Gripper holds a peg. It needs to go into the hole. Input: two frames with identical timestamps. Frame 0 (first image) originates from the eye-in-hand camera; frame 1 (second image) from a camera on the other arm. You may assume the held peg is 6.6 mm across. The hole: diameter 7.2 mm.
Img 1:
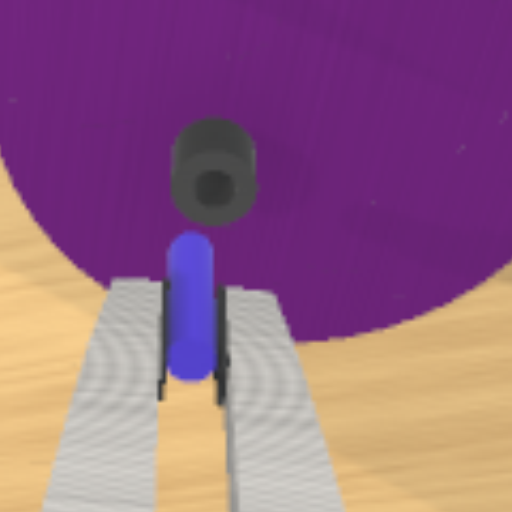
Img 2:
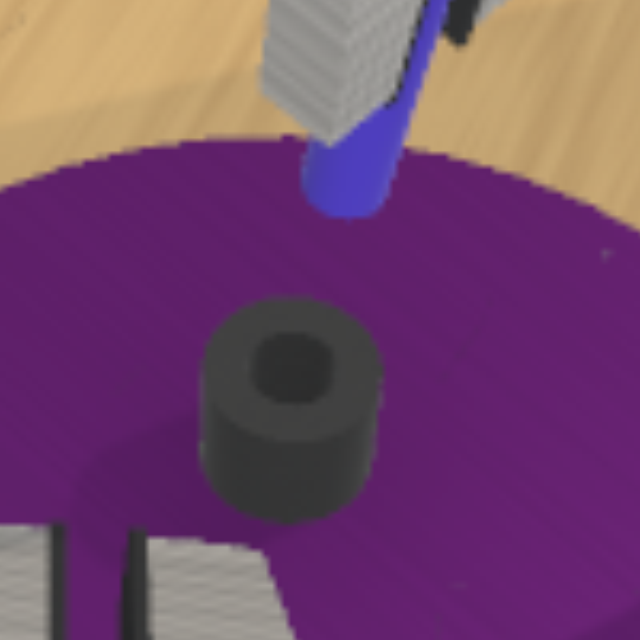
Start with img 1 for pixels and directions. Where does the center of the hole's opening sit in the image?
(214, 189)
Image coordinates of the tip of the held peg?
(191, 252)
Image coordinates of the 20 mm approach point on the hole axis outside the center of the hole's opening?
(214, 257)
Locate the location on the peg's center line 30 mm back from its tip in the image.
(190, 351)
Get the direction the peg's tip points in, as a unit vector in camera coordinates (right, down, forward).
[0.01, -0.47, 0.88]
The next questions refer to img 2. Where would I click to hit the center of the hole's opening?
(292, 368)
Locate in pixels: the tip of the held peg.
(344, 182)
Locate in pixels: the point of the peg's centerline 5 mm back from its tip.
(355, 143)
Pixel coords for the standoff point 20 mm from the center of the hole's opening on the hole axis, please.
(305, 206)
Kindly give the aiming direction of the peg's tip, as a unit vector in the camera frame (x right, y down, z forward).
[-0.09, 0.45, 0.89]
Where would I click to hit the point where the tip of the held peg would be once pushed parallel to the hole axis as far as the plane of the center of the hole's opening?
(329, 345)
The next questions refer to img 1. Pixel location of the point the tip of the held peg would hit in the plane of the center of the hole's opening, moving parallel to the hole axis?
(192, 183)
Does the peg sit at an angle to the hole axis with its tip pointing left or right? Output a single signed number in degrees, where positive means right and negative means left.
-0.5
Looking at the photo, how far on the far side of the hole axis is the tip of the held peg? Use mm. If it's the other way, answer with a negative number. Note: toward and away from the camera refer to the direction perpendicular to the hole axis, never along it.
-1
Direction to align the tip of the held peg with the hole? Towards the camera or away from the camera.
away
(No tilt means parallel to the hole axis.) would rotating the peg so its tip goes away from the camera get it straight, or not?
no
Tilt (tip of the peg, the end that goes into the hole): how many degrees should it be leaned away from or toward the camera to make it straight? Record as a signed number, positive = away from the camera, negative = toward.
-8.3°
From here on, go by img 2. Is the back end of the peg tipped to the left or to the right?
right
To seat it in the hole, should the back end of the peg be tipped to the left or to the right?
left
